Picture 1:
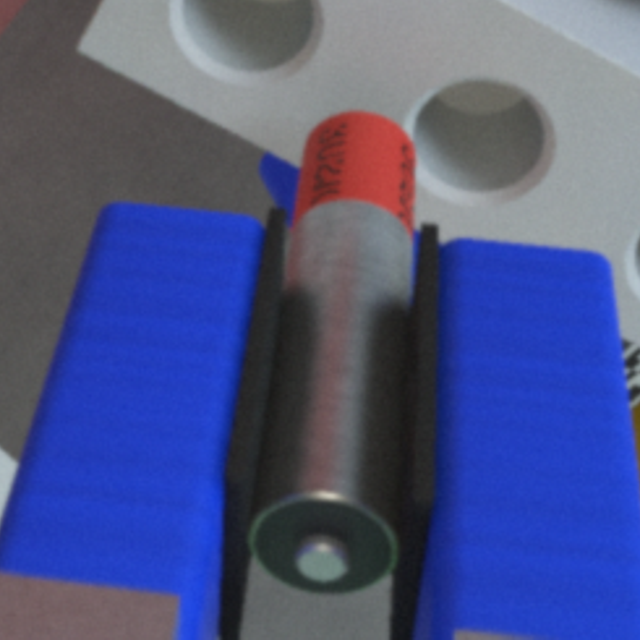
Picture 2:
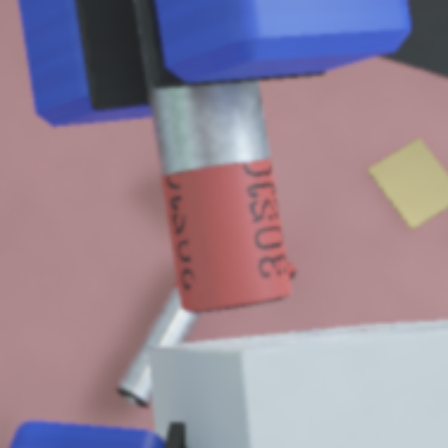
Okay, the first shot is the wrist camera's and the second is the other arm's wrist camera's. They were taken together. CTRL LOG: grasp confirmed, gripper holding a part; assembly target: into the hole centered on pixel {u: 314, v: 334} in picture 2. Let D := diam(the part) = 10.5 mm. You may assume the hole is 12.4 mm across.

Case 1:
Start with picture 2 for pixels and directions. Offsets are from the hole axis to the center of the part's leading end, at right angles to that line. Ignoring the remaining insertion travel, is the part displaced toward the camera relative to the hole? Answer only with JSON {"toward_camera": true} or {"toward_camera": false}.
{"toward_camera": false}
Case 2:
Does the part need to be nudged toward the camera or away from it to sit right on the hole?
Toward it
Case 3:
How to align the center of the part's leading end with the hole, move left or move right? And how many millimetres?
right, 6.7 mm
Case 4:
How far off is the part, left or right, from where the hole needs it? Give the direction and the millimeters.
6.7 mm left
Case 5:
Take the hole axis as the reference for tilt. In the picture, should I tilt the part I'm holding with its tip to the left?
Yes
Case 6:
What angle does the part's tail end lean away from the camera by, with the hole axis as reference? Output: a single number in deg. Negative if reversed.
-4
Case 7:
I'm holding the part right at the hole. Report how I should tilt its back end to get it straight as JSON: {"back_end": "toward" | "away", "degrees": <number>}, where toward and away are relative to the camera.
{"back_end": "away", "degrees": 4}
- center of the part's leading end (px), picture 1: (359, 154)
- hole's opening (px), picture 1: (478, 143)
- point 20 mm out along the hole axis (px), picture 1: (475, 272)
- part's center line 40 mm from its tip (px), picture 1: (327, 502)
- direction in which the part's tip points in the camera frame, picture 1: [0.11, -0.53, 0.84]
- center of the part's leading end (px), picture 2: (237, 304)
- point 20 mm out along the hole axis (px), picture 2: (291, 109)
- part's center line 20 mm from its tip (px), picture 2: (204, 94)
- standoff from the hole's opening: 3.4 mm
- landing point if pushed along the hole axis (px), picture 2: (240, 341)
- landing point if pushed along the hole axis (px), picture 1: (362, 135)
